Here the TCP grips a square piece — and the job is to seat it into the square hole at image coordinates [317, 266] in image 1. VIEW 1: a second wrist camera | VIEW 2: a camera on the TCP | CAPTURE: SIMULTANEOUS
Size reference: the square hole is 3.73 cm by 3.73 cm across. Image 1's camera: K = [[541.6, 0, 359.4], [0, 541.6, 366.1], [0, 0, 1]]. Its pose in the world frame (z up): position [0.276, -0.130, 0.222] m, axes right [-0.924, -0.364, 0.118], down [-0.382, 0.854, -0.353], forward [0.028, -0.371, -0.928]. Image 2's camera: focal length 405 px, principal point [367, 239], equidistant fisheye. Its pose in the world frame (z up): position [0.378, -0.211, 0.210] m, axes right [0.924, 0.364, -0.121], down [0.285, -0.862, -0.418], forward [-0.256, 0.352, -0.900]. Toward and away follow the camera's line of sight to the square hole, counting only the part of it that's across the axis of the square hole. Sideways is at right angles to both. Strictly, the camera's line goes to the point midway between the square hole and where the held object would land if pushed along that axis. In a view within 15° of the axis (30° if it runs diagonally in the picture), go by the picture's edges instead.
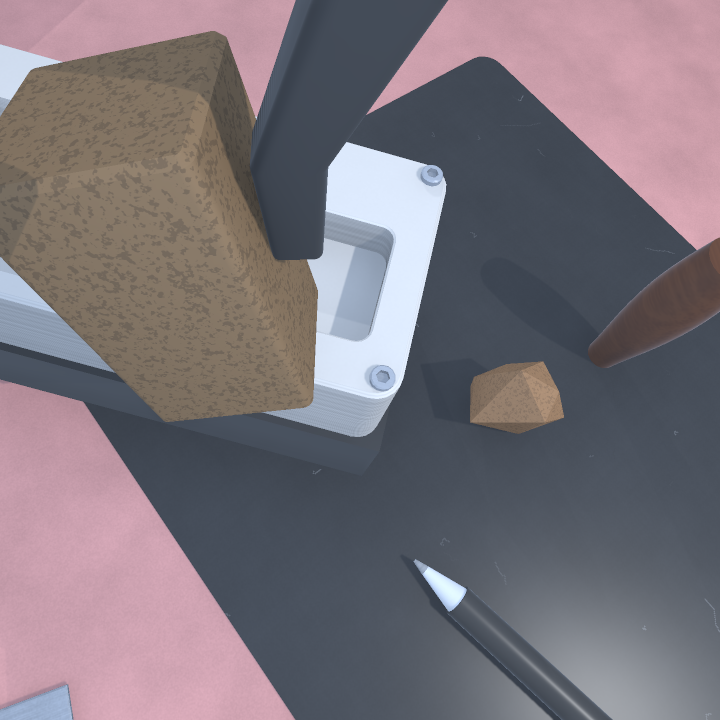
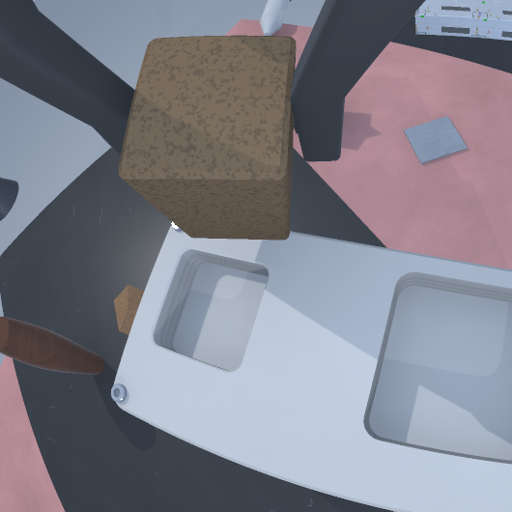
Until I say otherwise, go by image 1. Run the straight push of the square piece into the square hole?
Not yet. Tilt the square piece's back end 15.9 deg to the right and 15.2 deg toward the viewer, pivoting on its tip. Twist it 14.8 deg clockwise, as seen from its back end. Move the square piece 18.0 mm to the right and 32.5 mm away from the viewer. Then guide it straight in.
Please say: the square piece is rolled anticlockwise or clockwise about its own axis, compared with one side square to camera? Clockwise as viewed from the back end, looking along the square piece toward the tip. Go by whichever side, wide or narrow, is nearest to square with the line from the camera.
Clockwise
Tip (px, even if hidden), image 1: [245, 353]
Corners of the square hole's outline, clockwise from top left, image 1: [272, 195], [396, 229], [367, 343], [230, 306]
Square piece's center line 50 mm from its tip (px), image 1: [126, 156]
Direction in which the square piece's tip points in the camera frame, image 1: [0.18, 0.56, 0.81]
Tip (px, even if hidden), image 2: [241, 190]
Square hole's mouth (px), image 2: [206, 305]
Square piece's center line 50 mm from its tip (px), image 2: [213, 116]
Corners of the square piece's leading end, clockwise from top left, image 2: [201, 146], [289, 148], [285, 237], [192, 235]
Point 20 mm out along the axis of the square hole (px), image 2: [176, 286]
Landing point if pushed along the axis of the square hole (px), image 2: [259, 214]
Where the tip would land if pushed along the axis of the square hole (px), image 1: [250, 378]
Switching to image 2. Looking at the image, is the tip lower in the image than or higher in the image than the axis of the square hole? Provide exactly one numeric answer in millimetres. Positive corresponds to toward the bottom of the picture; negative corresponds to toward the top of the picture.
-36.0
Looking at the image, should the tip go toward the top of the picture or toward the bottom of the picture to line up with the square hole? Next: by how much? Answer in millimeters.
Down, 36.0 mm
